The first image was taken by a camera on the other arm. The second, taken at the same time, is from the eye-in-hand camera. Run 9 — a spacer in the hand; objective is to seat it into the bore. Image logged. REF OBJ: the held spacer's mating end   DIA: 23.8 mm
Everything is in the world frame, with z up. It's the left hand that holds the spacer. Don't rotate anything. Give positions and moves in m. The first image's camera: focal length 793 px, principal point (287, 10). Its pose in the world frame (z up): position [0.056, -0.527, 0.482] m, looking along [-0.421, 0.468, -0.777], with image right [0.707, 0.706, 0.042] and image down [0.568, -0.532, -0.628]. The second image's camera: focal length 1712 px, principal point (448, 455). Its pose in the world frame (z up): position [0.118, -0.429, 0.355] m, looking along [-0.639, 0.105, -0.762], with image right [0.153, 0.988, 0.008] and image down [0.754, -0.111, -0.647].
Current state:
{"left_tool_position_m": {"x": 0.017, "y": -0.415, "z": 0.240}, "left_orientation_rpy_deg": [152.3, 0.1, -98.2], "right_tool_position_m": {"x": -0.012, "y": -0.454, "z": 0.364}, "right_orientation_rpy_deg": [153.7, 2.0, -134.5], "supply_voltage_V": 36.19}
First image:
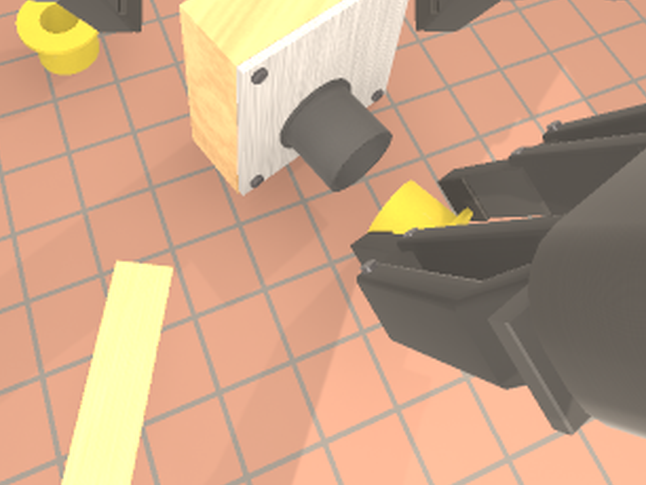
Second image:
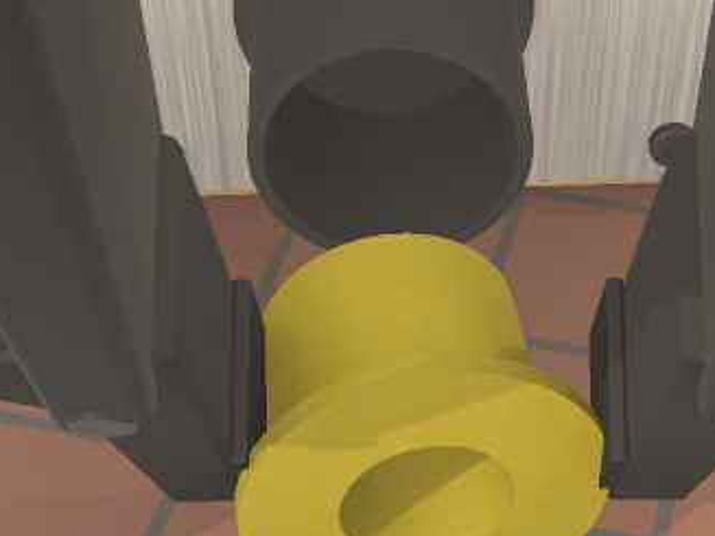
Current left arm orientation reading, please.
[152.3, 0.1, -98.2]
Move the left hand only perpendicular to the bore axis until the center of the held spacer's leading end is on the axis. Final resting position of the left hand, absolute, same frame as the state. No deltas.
{"x": 0.017, "y": -0.414, "z": 0.248}
